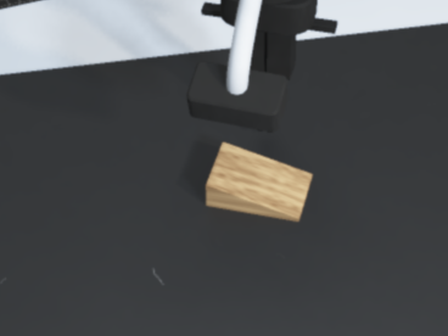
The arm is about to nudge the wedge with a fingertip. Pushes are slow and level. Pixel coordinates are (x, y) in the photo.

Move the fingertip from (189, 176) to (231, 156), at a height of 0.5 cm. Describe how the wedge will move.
It slides, and turns clockwise by about 20° (seen from above).
